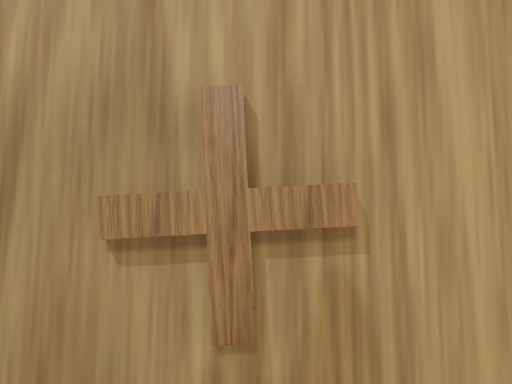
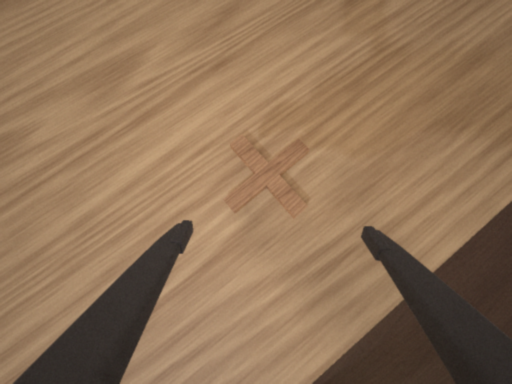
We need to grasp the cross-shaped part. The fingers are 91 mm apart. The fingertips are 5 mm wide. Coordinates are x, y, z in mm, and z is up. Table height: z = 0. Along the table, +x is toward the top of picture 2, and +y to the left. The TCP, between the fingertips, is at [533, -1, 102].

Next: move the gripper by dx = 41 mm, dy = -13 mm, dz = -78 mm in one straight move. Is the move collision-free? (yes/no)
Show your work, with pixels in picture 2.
Path of the gripper's tip: [276, 228] to [283, 190]
Height above the table: 102 mm to 23 mm
Nothing is in the way.
Answer: yes
